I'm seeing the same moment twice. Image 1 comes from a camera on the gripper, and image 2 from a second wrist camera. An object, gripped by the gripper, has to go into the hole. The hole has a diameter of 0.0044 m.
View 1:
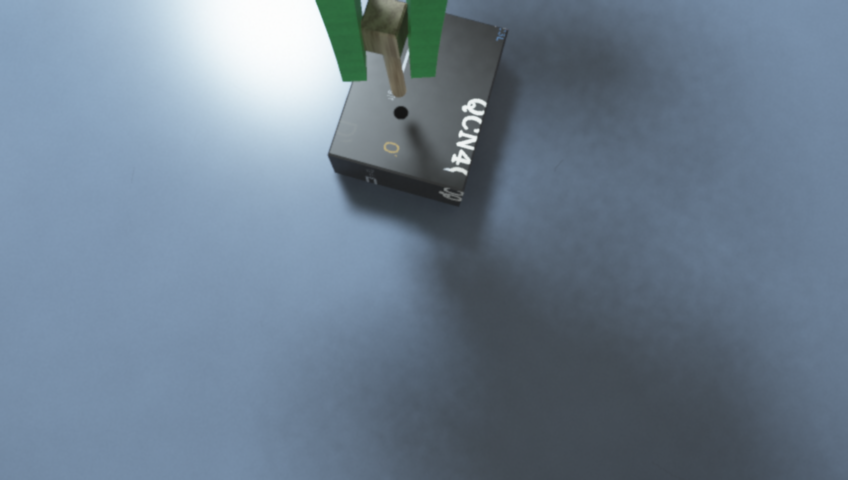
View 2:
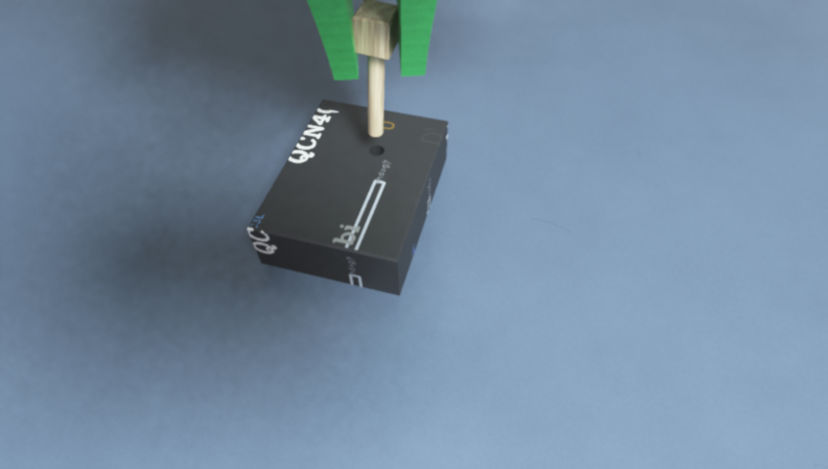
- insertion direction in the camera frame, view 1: [-0.02, 0.20, 0.98]
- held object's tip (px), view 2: (375, 131)
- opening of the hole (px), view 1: (400, 112)
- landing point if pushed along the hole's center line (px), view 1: (399, 105)
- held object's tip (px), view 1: (399, 90)

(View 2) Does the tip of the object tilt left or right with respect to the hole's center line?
left

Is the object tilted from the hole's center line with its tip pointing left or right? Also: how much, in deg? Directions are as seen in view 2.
4° left
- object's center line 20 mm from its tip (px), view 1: (390, 53)

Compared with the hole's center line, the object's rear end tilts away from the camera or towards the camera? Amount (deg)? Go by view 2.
0°
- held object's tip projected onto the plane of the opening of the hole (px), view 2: (377, 156)
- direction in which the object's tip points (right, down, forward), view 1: [0.06, 0.19, 0.98]

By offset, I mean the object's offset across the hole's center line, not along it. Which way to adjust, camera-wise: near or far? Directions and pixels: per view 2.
Far.

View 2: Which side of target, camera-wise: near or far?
Near.
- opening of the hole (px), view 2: (376, 150)
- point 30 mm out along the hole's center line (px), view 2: (368, 62)
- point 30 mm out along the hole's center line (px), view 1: (398, 60)
